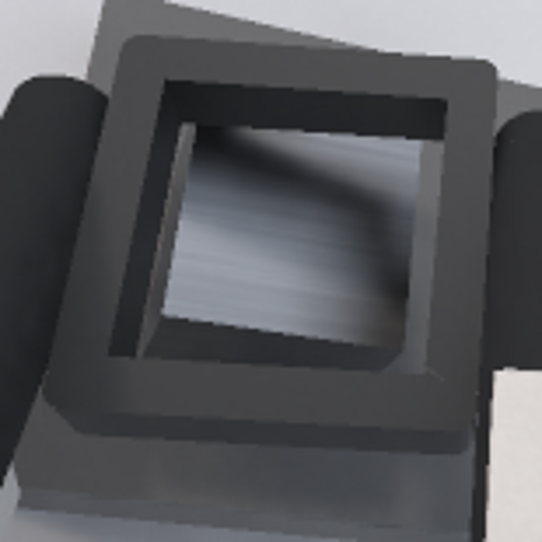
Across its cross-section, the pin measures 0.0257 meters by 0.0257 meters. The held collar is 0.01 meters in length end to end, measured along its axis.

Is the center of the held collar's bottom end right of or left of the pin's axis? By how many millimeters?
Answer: left, 1.3 mm

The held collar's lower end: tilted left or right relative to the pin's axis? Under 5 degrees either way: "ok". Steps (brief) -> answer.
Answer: Lower end at (297, 256)
10 mm back along its center line: (288, 219)
If it were straight, that would be at (321, 222)
The difference has a component of 32.8 px left
At about 10.35 px/mm, that's 32.8 / 10.35 = 3.2 mm
Its back end leans asin(3.2 / 10) = 19° that way, so its lower end points right
Answer: right

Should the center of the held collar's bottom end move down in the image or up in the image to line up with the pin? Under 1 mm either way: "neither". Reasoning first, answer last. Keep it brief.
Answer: Lower end at (297, 256), pin at (301, 220)
Gap along the axis ≈ 6.4 mm
Pushed straight on, it lands at (283, 276)
Its miss has a component of 58.1 px down in the image
Scale that way ≈ 8.69 px/mm
Offset = 58.1 / 8.69 = 6.7 mm
Answer: up

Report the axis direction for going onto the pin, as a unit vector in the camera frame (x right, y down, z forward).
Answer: [-0.39, 0.44, 0.81]

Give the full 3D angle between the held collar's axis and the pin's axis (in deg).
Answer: 18 degrees
